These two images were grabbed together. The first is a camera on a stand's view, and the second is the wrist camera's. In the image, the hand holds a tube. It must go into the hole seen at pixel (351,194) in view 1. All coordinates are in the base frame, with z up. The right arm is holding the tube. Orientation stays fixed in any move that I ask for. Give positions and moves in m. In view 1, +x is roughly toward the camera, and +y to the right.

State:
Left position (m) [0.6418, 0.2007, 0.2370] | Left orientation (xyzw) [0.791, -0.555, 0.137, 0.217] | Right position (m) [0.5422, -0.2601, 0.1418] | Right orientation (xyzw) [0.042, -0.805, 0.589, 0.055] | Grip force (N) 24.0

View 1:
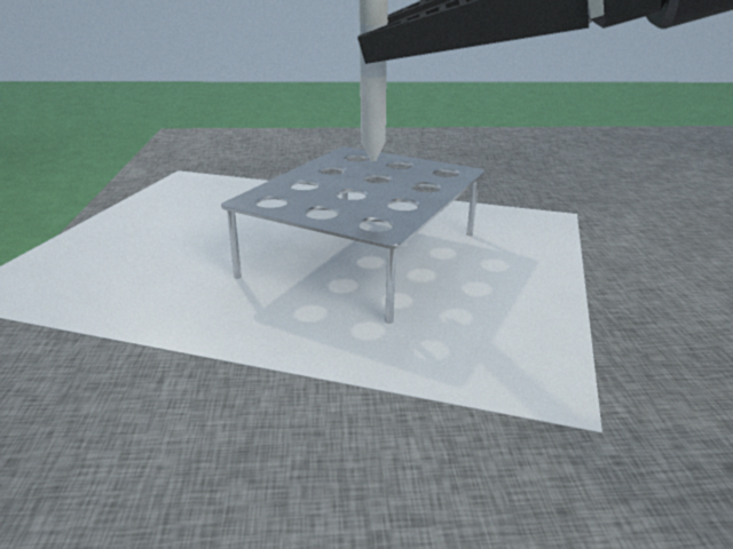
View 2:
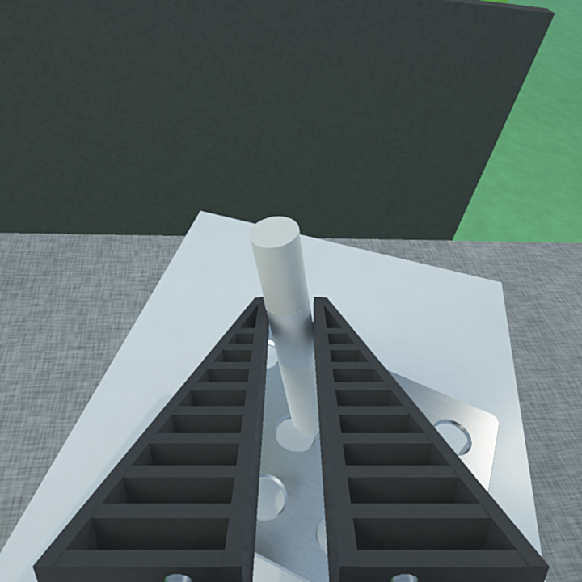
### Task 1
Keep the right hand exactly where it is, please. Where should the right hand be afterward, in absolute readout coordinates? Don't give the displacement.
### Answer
[0.5422, -0.2601, 0.1418]
